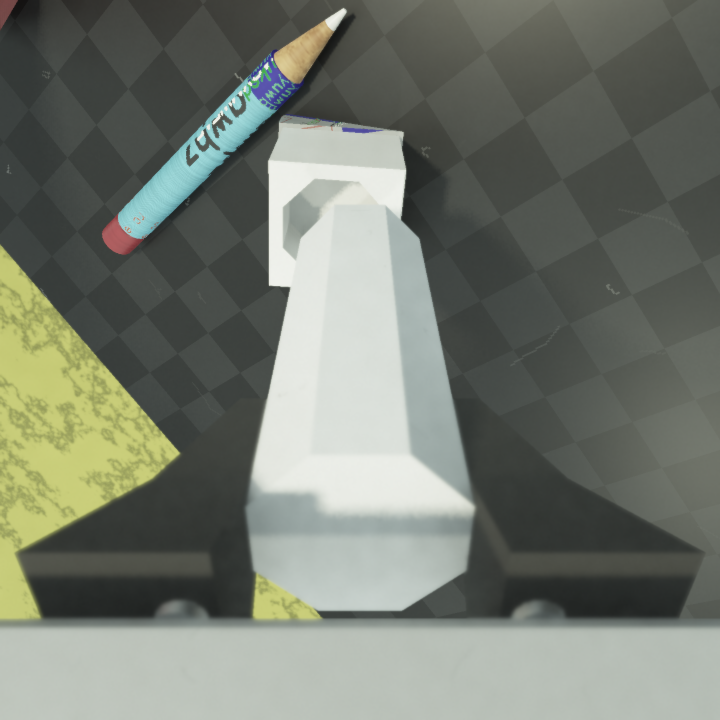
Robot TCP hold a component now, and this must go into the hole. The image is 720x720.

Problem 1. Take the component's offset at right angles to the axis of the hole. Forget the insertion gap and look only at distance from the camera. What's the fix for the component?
Move it away from the camera.

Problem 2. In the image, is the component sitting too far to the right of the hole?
Yes
